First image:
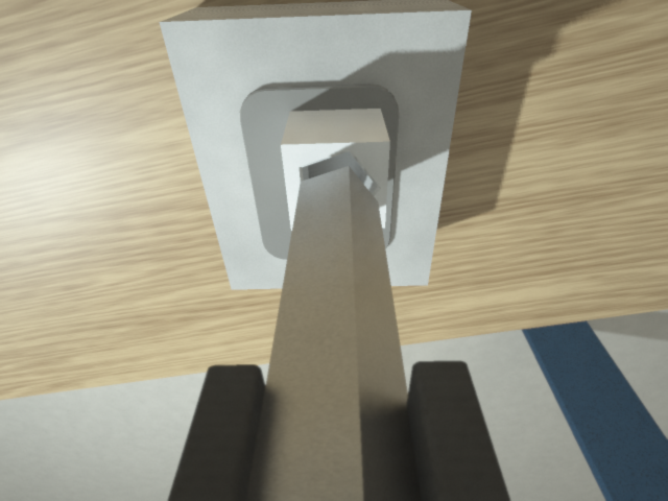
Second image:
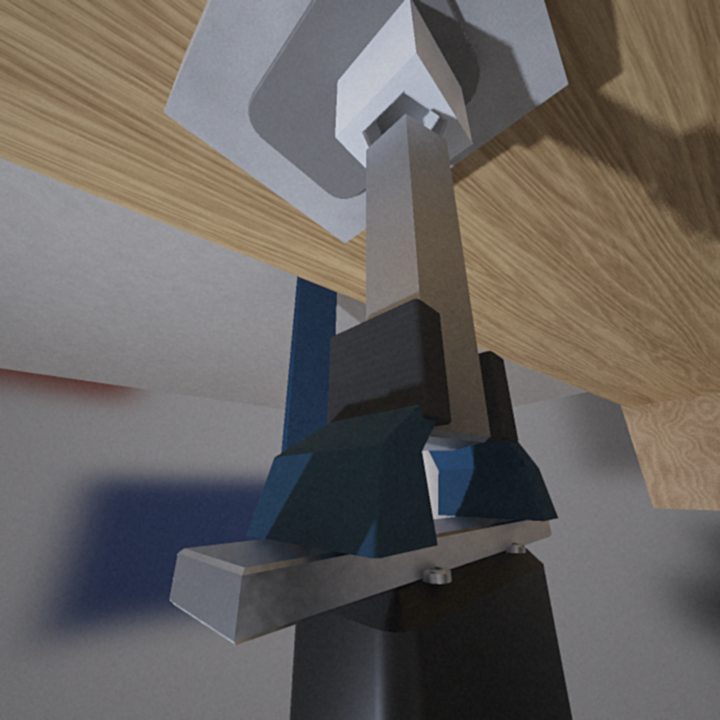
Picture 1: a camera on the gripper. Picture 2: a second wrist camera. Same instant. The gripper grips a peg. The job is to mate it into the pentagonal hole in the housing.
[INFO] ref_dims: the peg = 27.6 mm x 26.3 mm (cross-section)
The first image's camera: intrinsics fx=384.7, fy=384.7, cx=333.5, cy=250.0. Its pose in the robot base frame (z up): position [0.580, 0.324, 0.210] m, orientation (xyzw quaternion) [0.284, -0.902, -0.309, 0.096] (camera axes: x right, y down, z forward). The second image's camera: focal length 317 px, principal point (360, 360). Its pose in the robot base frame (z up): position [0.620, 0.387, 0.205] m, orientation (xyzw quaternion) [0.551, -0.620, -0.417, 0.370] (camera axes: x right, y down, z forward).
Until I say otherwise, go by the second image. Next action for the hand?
It's lined up and straight, so guide it straight in.

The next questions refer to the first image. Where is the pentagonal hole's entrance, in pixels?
(336, 189)

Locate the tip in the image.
(336, 201)

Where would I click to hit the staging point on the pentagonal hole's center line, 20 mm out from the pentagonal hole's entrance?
(336, 219)

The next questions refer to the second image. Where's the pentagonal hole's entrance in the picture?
(404, 140)

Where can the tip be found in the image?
(405, 155)

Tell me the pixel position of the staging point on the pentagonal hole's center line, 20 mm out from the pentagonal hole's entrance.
(407, 178)

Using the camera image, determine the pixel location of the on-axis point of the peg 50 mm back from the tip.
(413, 268)

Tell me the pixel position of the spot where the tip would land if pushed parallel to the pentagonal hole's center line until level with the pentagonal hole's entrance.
(404, 140)

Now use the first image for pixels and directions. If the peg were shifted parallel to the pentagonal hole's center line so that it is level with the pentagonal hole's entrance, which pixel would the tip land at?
(336, 189)
